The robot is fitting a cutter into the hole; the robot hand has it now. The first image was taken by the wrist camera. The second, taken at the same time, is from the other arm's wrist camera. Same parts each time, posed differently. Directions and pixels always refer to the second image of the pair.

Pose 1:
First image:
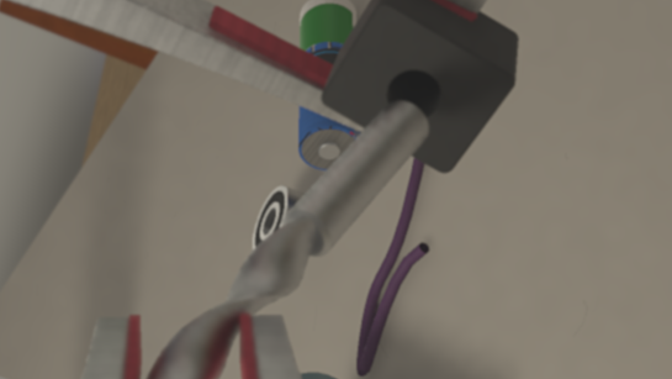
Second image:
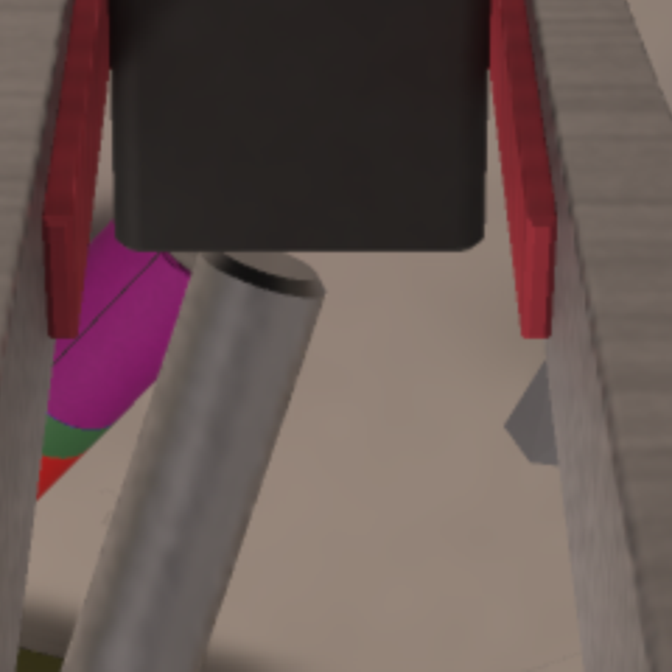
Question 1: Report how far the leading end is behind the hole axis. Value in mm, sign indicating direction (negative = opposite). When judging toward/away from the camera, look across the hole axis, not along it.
0.4

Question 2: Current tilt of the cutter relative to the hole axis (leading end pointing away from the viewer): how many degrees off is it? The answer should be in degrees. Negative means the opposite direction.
14

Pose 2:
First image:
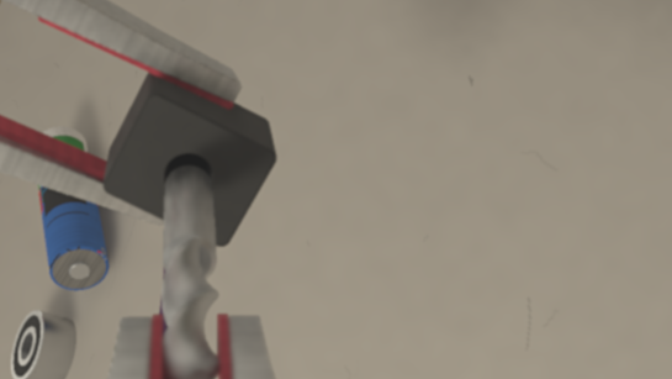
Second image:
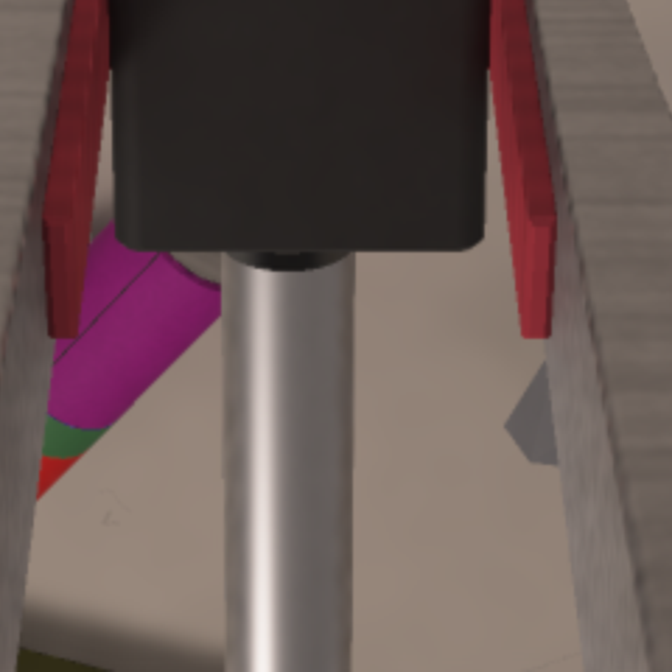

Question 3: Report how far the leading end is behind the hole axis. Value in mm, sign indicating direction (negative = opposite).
0.0

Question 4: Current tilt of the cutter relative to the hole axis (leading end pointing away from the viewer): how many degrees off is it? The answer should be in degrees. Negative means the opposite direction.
0

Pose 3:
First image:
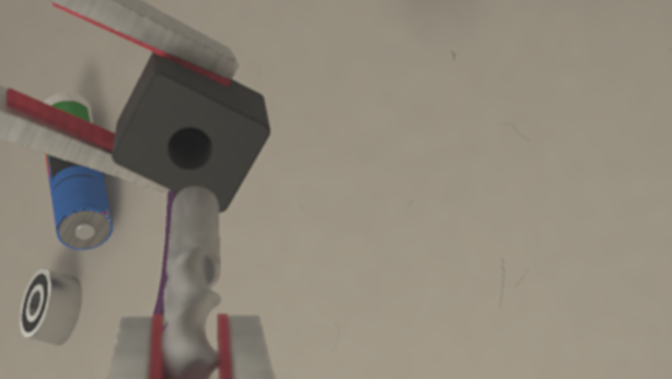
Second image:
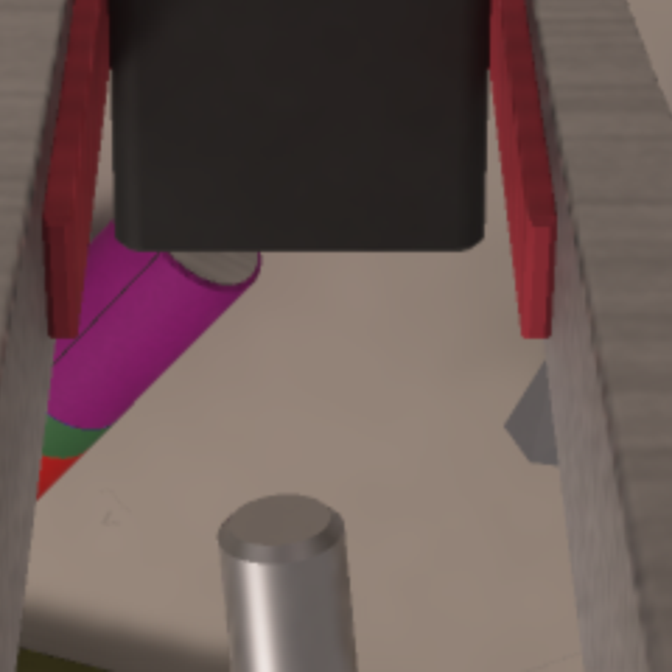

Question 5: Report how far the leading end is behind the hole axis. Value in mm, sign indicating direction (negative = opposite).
1.2

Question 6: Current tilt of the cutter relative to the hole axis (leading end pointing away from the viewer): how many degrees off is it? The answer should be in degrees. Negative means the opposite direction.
4

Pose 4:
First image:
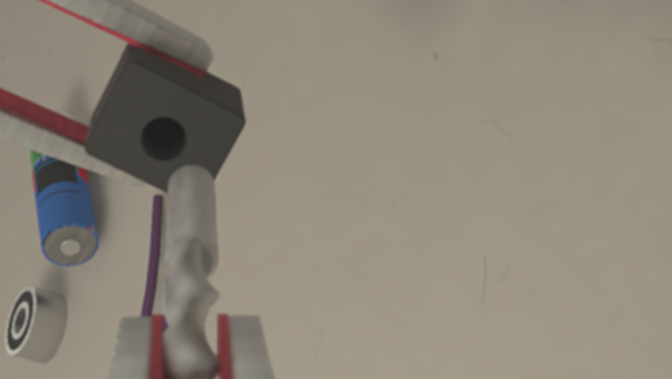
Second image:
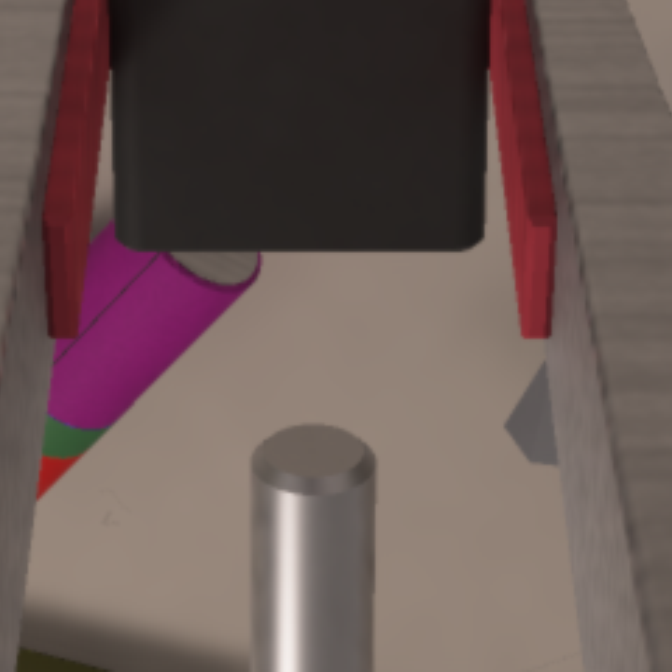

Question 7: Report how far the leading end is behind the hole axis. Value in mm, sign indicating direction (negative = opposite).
5.0

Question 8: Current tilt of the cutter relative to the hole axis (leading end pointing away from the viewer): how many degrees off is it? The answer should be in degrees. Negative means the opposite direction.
0

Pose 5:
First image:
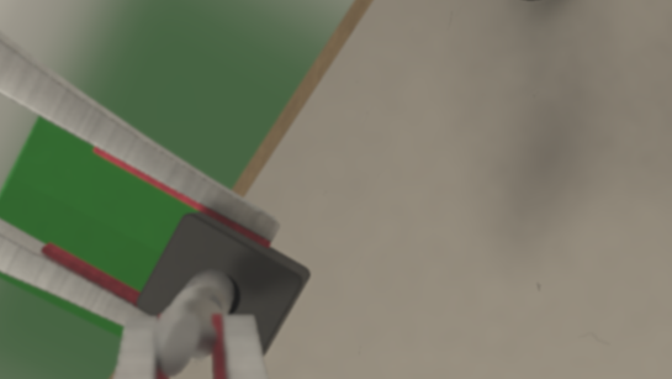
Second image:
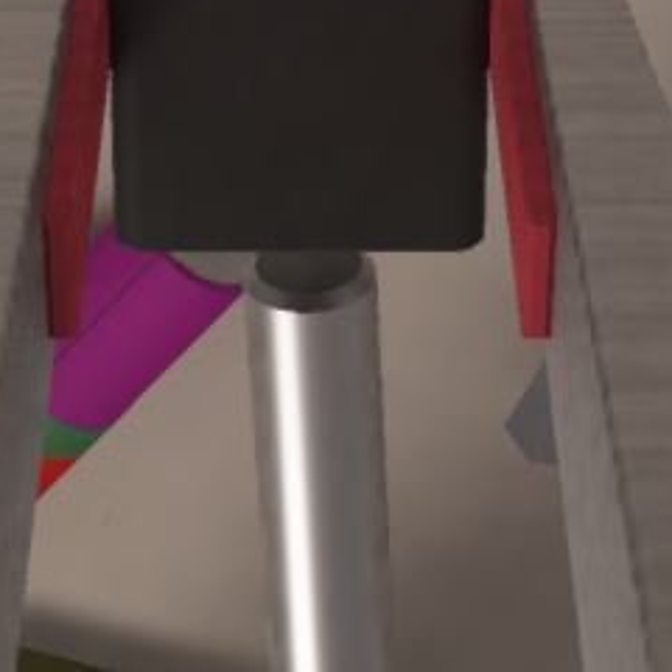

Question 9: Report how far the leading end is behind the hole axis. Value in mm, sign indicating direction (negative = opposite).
-0.7

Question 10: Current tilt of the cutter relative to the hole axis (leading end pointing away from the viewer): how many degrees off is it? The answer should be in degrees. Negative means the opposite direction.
-5

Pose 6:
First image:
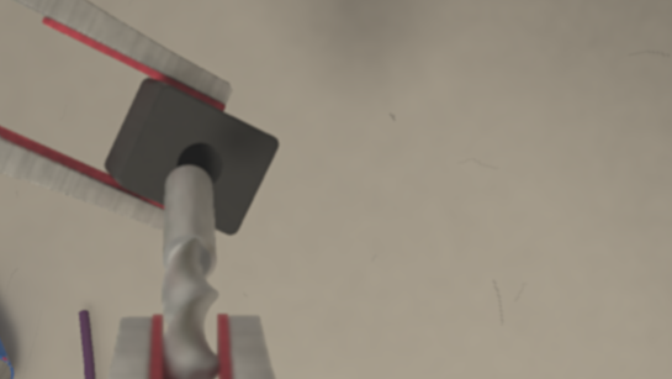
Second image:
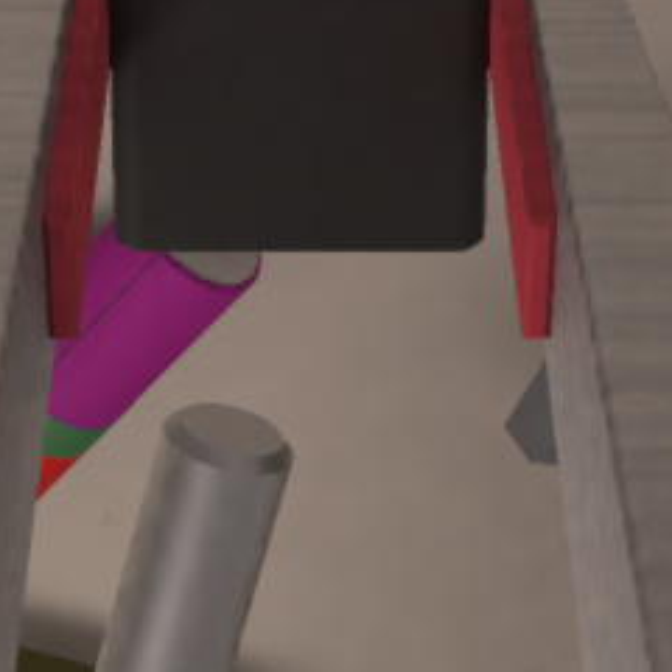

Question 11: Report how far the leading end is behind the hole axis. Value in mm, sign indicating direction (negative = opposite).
-4.6

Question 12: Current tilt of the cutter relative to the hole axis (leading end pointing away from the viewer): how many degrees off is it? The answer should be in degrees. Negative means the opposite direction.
6
